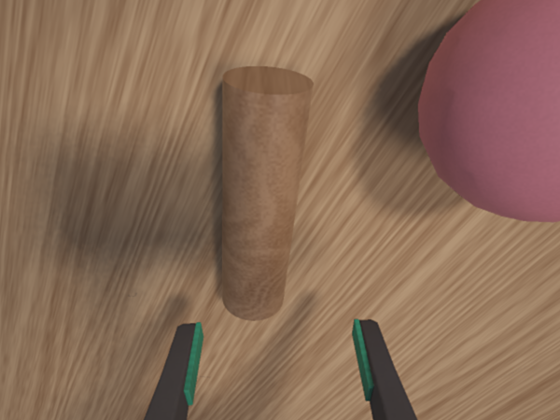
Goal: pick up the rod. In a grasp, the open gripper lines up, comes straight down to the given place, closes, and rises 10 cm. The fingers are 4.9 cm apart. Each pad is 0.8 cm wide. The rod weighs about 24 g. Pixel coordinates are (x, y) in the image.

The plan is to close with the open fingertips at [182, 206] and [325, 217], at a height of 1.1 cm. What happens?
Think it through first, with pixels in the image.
Way in: clear.
The fingers overlap it by 1.3 cm from their tips.
Width at the pads: 2.4 cm
Once gripped, the pads press on it head-on.
Weight: about 24 g
Center of mass: [259, 209], 0.2 cm horizontally from the middle of where it's gripped
The pads can hold that.
Answer: It's held firmly, and lifts cleanly.
